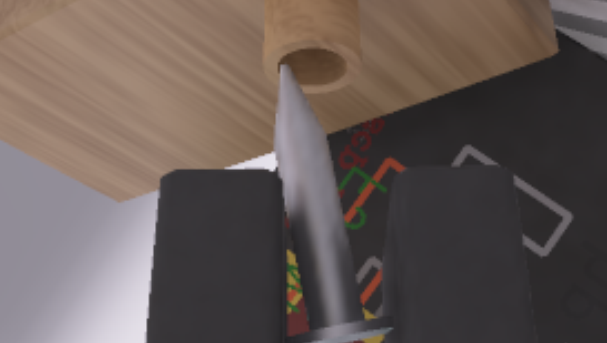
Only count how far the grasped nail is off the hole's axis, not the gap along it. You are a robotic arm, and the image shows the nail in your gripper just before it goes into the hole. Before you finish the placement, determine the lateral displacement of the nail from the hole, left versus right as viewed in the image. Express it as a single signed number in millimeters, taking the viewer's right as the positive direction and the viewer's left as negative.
-2.7 mm
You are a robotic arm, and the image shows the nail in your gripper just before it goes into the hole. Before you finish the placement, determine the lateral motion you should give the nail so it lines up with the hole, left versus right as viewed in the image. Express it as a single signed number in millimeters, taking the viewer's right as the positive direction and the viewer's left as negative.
+2.7 mm
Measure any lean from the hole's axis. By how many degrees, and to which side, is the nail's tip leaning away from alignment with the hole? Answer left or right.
11 degrees, left
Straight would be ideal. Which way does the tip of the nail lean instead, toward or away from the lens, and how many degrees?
Toward the lens, 13°
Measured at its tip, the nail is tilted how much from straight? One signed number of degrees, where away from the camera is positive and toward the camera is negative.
-13°
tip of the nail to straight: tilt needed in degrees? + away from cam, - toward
+13°
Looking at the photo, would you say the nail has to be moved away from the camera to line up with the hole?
Yes
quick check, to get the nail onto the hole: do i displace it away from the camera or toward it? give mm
away from the camera, 1.2 mm
